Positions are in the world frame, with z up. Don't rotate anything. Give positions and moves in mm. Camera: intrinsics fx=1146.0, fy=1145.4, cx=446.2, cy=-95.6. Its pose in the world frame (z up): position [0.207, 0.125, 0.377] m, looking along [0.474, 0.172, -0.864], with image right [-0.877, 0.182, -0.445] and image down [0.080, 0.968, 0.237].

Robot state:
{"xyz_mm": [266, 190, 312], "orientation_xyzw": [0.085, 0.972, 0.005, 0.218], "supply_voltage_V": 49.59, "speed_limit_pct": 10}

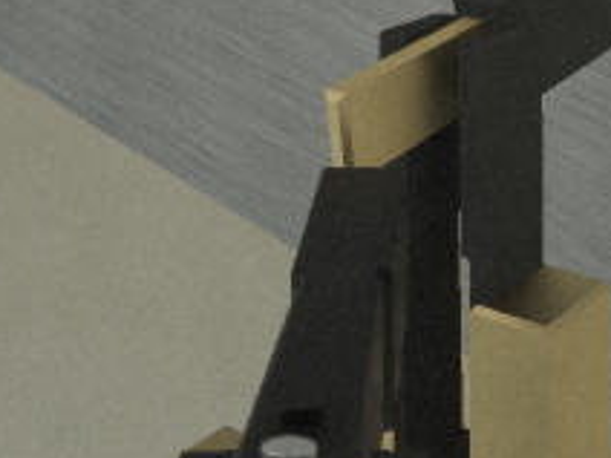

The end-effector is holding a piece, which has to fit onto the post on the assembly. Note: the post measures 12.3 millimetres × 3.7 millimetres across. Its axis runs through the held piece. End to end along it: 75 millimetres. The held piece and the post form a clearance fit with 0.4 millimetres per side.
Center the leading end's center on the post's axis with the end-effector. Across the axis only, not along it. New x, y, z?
[272, 179, 311]
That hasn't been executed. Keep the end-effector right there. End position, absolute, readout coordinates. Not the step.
[266, 190, 312]
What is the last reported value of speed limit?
10%
